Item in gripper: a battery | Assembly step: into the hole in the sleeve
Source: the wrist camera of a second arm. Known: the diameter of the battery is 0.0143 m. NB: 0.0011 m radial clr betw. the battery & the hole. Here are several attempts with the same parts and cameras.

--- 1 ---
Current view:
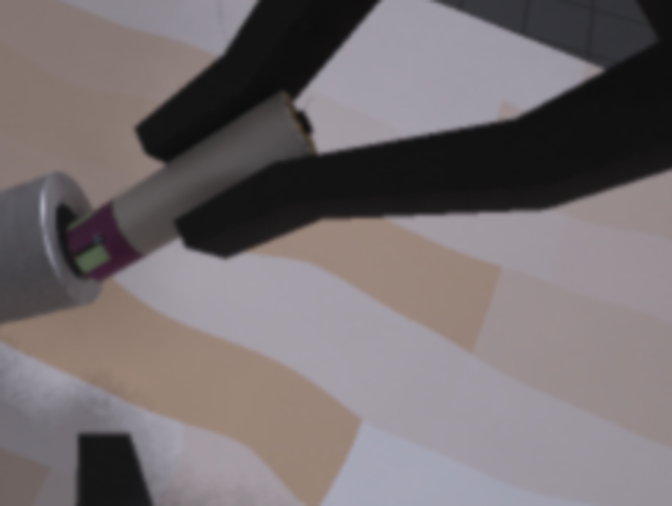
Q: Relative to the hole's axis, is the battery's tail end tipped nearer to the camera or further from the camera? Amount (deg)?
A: nearer, 1 deg
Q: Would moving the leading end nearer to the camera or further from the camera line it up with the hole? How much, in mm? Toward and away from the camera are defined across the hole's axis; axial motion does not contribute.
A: further, 1.4 mm

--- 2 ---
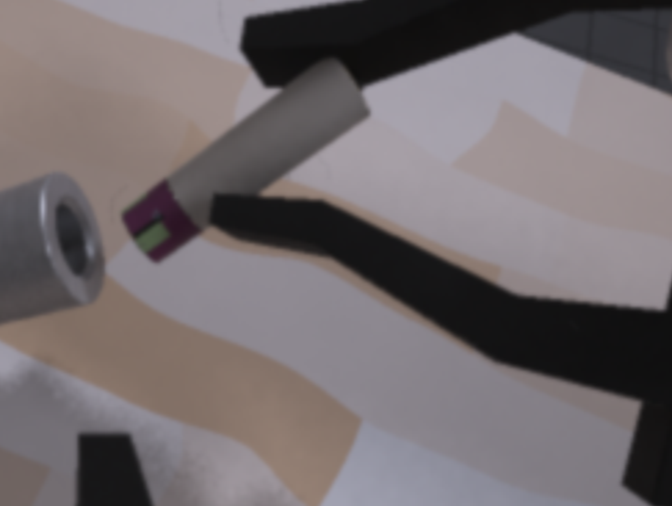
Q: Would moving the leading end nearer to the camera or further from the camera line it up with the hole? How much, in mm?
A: nearer, 4.6 mm

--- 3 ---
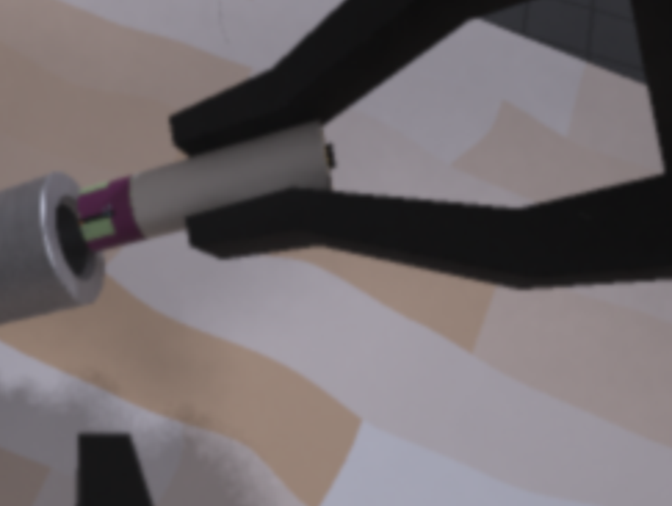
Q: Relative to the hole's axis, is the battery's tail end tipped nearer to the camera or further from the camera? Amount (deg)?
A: further, 4 deg
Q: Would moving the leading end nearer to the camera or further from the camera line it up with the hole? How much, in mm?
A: nearer, 2.1 mm

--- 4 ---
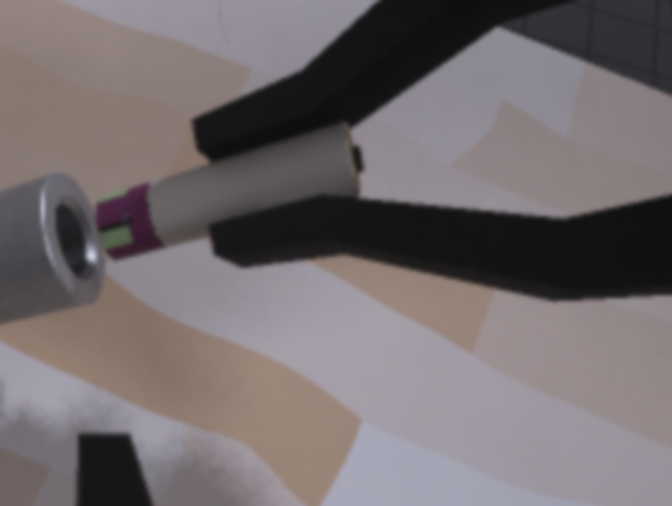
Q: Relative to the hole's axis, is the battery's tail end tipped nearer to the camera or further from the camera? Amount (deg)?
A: 0 deg
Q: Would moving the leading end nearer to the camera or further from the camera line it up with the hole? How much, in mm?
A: 0.0 mm

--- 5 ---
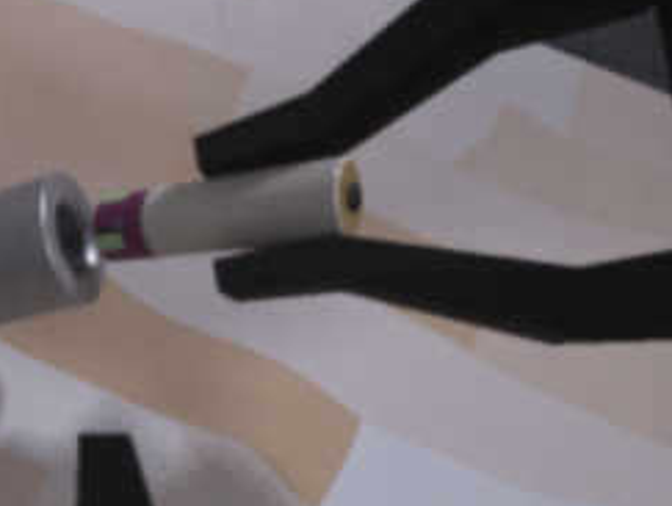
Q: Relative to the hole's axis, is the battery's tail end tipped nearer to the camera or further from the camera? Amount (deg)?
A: nearer, 13 deg
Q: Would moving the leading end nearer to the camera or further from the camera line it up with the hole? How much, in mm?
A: 0.0 mm

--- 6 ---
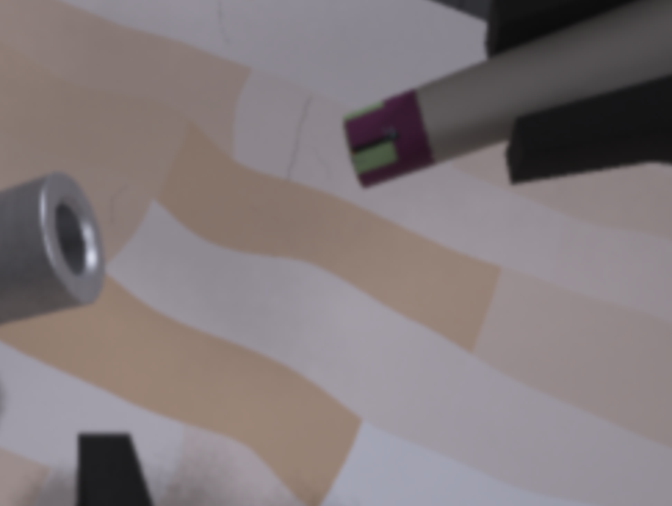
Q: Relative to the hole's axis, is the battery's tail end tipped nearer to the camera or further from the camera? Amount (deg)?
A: nearer, 1 deg
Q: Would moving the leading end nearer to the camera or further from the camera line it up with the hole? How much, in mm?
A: nearer, 3.8 mm
